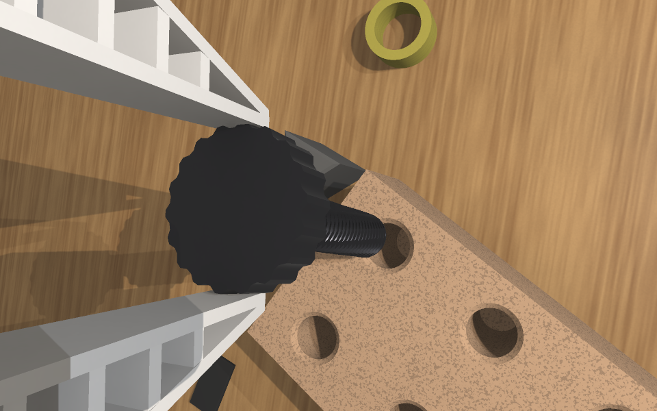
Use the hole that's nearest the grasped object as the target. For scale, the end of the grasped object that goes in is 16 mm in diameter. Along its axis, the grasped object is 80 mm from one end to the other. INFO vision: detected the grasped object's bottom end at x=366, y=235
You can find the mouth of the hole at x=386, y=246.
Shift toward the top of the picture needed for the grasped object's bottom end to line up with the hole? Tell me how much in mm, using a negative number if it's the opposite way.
-4.6
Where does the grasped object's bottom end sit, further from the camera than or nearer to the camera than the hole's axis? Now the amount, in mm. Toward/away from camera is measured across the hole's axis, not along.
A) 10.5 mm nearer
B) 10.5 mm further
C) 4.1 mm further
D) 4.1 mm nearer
C
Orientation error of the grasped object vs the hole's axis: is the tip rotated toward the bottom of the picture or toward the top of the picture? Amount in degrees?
down, 6°
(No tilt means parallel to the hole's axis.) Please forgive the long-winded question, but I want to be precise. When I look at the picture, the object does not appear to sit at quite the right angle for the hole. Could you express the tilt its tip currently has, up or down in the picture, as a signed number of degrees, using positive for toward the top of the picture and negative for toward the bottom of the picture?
-6°
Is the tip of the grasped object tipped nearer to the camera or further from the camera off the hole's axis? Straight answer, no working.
nearer
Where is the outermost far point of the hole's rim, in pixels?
x=364, y=248
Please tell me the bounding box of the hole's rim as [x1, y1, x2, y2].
[364, 223, 408, 268]
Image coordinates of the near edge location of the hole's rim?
x=408, y=243
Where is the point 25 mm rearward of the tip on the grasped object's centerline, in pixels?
x=336, y=229
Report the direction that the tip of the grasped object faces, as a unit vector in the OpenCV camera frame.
[0.45, 0.13, 0.88]
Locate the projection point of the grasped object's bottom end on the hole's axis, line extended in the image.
x=378, y=247
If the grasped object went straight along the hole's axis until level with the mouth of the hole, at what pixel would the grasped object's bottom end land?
x=374, y=235
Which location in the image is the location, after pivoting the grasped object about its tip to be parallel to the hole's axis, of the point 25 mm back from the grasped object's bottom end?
x=341, y=237
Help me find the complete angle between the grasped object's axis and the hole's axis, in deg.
7°
